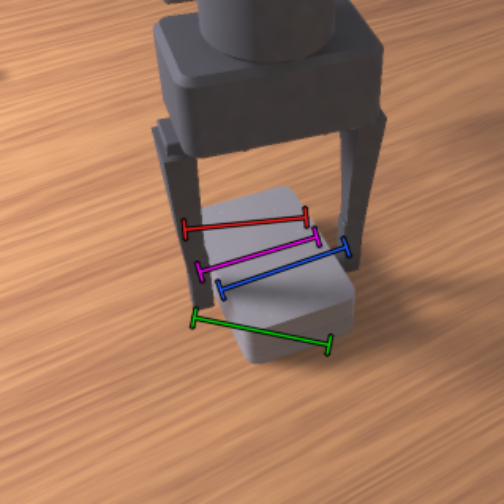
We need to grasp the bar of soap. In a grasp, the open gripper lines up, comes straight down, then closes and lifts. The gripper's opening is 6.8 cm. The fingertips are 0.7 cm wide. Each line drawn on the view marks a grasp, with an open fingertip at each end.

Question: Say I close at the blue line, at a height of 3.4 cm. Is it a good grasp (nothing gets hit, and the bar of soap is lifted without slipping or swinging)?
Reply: No
